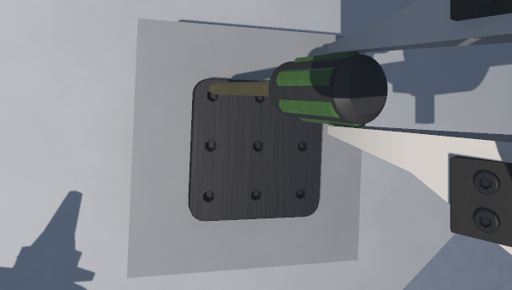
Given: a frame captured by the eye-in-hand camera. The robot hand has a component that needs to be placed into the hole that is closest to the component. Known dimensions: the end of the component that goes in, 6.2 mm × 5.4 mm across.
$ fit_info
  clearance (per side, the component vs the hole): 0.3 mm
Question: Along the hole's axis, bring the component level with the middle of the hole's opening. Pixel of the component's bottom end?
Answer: (203,89)
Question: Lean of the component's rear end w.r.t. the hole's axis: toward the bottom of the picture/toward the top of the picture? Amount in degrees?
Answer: 0 deg
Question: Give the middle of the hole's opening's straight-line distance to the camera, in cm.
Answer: 27.5 cm
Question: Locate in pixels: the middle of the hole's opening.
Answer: (212,95)
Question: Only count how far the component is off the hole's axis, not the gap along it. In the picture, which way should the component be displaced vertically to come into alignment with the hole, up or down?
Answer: Down
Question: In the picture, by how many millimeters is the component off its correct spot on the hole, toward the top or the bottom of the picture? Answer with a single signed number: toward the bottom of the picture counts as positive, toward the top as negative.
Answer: -4.2 mm
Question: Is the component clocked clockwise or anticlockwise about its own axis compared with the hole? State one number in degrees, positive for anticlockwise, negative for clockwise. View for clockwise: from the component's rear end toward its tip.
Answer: +2
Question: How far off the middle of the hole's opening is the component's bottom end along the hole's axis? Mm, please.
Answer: Can't tell exactly when looking along the axis: probably 27 to 55 mm. A look from the side would help.
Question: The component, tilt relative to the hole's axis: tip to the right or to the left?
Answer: left
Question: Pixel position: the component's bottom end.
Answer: (213,88)
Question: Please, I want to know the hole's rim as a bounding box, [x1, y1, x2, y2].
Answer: [207, 90, 217, 100]
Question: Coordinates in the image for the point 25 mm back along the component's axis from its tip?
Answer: (232,88)
